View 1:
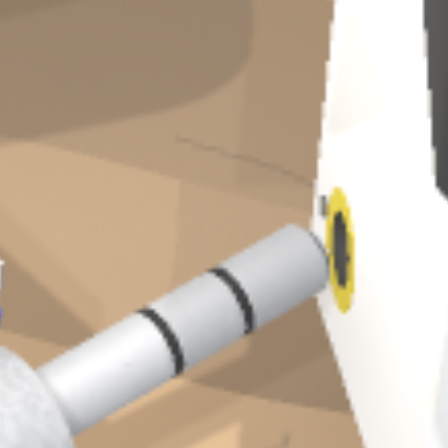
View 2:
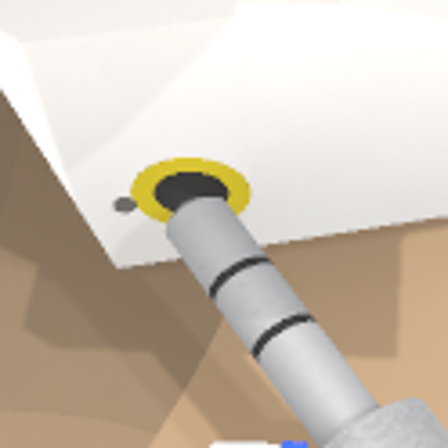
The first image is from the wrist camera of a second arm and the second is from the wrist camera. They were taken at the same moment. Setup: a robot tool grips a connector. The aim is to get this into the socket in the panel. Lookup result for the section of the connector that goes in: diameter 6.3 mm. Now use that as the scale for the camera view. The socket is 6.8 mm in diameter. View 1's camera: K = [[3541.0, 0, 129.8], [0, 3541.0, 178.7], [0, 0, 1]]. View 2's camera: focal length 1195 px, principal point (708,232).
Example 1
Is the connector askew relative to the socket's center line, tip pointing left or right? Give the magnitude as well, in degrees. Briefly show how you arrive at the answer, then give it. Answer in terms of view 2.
Tip at (191,212)
20 mm back along its center line: (303,364)
If it were straight, that would be at (189,389)
The difference has a component of 115.2 px right
At about 11.88 px/mm, that's 115.2 / 11.88 = 9.7 mm
Its back end leans asin(9.7 / 20) = 29° that way, so its tip points left
=> 29° left
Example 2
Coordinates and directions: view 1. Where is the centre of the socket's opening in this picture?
(340,249)
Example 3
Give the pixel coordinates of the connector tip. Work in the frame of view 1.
(314,252)
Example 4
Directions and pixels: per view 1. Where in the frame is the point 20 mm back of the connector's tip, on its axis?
(127,360)
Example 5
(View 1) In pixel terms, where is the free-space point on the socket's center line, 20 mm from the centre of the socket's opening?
(110,262)
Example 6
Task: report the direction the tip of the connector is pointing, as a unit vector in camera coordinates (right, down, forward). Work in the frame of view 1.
[0.80, -0.44, 0.41]
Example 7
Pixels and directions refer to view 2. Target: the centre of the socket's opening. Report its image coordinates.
(191,193)
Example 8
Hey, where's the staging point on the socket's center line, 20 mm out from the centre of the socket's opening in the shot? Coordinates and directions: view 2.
(189,366)
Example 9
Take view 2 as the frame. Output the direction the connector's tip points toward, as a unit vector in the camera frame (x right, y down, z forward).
[-0.64, -0.71, 0.29]
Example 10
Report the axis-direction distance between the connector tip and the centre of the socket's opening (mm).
2.3
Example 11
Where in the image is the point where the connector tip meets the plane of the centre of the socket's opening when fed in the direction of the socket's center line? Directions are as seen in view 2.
(192,194)
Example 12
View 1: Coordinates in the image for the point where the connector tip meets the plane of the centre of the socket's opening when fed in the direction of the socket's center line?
(340,250)
